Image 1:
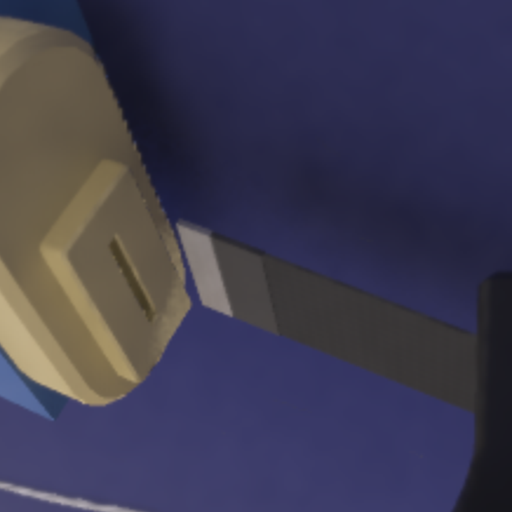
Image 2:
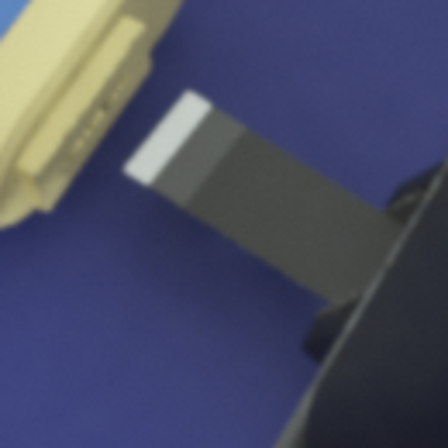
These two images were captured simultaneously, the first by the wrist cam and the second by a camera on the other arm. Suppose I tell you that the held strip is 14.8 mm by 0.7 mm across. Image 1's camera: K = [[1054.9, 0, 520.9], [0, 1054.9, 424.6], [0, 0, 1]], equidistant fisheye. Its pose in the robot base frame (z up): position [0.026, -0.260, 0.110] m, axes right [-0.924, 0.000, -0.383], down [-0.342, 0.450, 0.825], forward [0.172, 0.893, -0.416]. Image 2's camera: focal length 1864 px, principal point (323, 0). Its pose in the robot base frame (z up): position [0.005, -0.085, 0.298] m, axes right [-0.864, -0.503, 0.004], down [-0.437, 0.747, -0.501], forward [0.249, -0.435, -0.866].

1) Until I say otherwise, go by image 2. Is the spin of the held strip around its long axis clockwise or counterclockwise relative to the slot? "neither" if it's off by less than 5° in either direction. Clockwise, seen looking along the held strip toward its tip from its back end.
neither
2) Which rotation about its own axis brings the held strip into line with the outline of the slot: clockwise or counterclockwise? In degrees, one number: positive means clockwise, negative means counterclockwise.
-1
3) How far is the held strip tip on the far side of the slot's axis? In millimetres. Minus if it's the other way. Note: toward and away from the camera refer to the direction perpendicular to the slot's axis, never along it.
4
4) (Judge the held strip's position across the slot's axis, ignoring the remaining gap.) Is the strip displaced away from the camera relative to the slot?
Yes
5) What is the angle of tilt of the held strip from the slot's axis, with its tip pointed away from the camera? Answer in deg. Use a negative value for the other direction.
1
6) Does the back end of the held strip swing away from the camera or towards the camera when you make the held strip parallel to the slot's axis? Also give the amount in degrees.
away, 1°
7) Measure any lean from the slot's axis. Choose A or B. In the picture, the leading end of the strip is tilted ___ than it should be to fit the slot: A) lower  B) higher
B
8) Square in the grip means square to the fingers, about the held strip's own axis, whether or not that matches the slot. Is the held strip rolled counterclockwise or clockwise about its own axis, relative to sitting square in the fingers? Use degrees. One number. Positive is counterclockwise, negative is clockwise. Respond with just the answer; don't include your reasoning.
-1
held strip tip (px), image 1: (191, 263)
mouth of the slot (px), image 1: (135, 282)
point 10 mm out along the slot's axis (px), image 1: (208, 309)
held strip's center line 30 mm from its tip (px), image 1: (449, 366)
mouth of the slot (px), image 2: (96, 119)
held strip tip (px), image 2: (156, 131)
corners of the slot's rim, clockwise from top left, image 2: (126, 74), (127, 78), (65, 164), (64, 160)
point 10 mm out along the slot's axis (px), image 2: (157, 152)
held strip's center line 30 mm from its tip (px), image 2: (336, 244)
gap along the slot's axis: 7 mm
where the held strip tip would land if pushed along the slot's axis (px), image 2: (112, 107)
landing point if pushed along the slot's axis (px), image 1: (137, 245)
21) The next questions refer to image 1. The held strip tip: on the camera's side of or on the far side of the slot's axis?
camera's side
